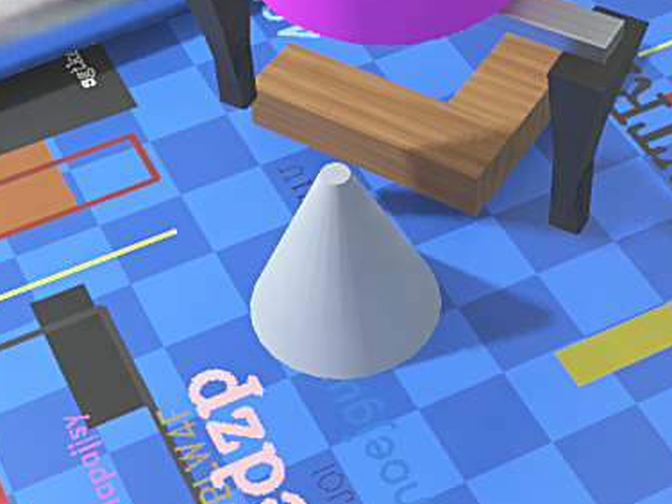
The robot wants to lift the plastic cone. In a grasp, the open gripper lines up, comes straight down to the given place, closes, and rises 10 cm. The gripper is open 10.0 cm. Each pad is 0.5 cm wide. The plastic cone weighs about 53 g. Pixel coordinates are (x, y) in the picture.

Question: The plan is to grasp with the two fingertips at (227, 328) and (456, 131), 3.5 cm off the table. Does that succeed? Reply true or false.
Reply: true
